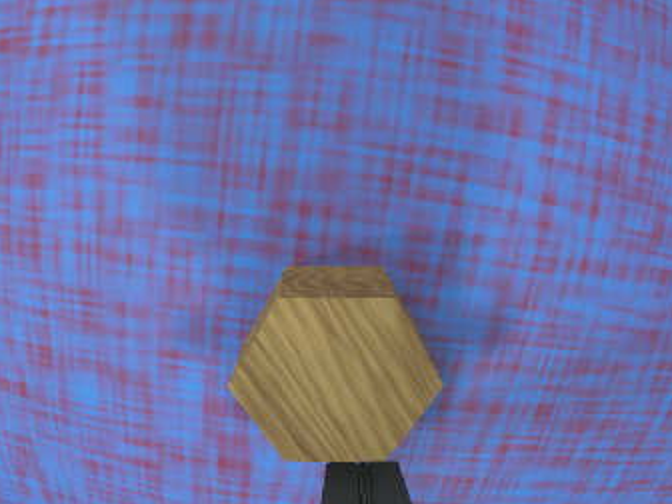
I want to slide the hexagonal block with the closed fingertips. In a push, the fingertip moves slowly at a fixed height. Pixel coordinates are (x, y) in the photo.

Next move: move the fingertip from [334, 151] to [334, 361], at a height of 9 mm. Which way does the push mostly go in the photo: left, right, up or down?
down

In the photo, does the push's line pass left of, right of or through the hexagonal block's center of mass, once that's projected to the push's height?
Through it

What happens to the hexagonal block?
It slides along with almost no turn.
